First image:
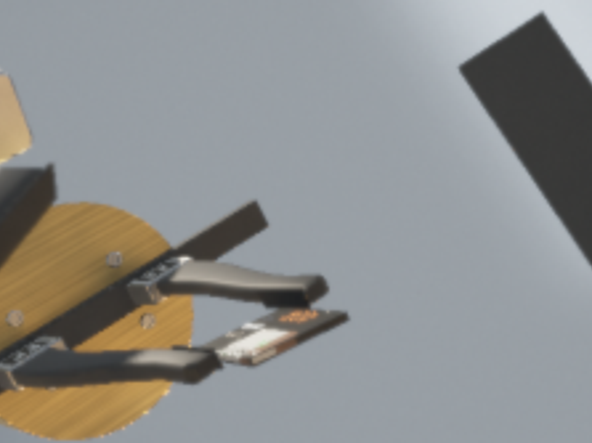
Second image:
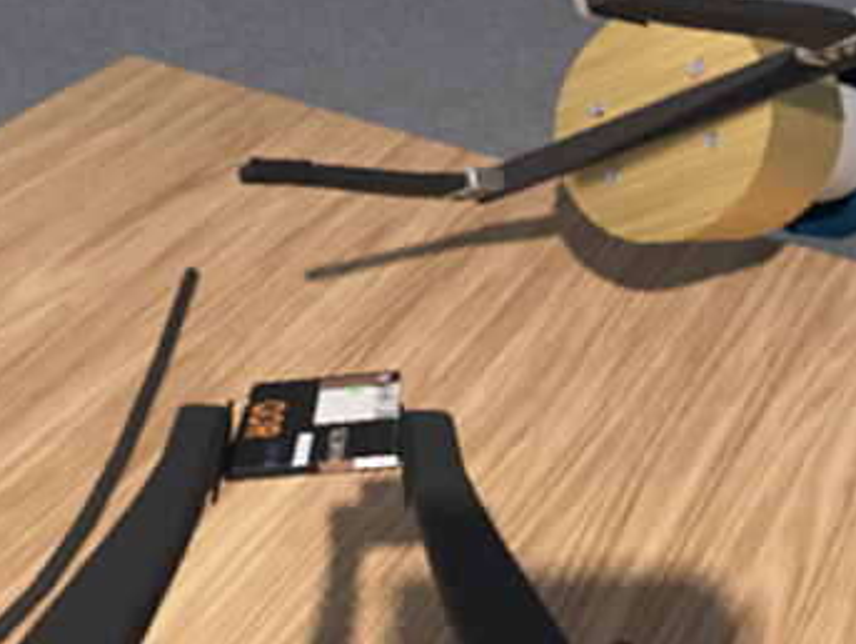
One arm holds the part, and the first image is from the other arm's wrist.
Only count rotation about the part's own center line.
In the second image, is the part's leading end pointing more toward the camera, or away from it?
away

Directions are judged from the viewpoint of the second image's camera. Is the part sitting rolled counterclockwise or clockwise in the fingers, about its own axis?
counterclockwise

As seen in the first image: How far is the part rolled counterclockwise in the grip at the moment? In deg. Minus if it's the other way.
-8.3
